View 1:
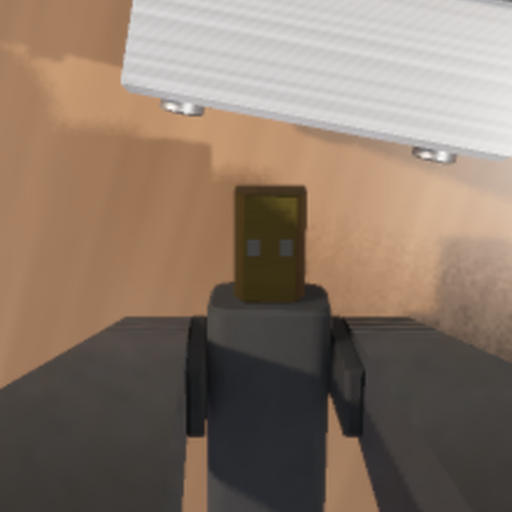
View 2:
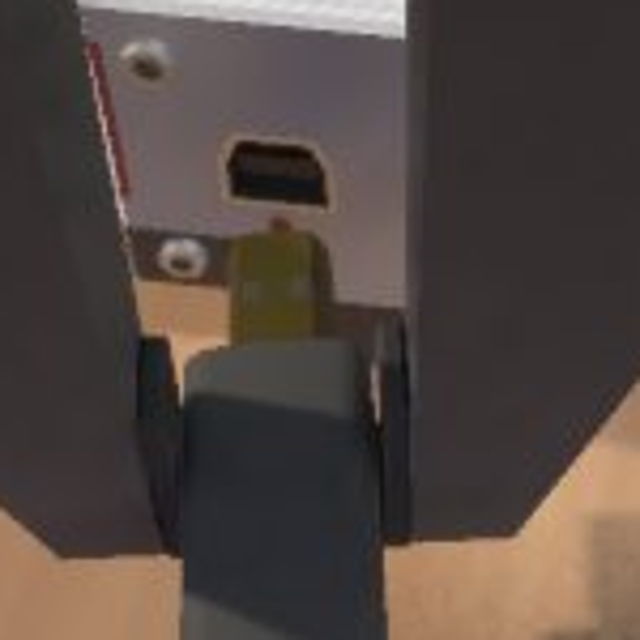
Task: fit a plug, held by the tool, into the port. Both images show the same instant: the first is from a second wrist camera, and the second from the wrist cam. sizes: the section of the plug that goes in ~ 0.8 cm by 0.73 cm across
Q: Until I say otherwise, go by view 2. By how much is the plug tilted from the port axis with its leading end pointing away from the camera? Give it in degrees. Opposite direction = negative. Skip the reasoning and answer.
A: 2
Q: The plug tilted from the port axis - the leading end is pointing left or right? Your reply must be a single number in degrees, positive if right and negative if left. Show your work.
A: Leading end at (279, 258)
30 mm back along its center line: (287, 602)
If it were straight, that would be at (208, 600)
The difference has a component of 77.1 px right
At about 14.38 px/mm, that's 77.1 / 14.38 = 5.4 mm
Its tail end leans asin(5.4 / 30) = 10° that way, so its leading end points left
Answer: -10
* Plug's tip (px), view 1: (270, 189)
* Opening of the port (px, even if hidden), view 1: (270, 108)
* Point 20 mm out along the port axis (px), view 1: (235, 286)
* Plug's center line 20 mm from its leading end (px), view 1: (268, 362)
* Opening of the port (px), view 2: (276, 173)
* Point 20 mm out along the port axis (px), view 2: (232, 376)
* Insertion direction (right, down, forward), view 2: [0.13, -0.84, 0.53]
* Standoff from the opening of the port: 8.6 mm
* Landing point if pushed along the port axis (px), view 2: (297, 175)
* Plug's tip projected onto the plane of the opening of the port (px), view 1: (286, 111)
